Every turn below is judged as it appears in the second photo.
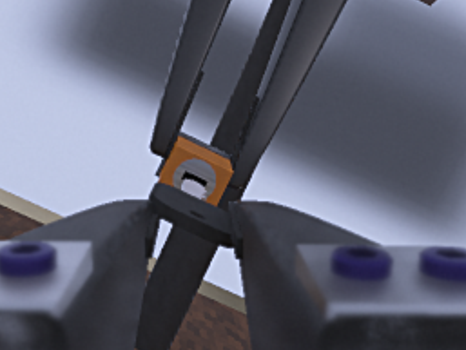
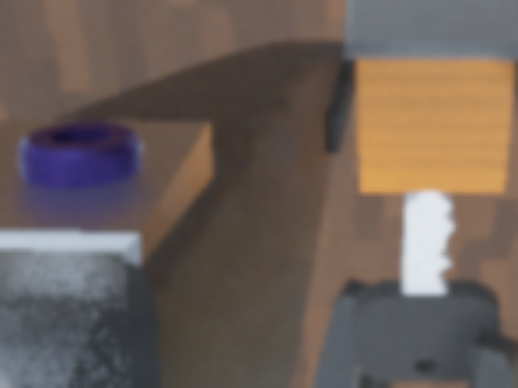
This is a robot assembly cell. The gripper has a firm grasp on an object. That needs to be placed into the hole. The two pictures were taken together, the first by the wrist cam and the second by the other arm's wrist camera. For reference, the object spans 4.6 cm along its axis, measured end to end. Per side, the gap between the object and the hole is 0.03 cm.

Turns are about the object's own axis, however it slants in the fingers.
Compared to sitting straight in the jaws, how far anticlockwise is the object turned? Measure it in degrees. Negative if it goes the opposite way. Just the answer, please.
25

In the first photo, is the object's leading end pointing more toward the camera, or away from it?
Away
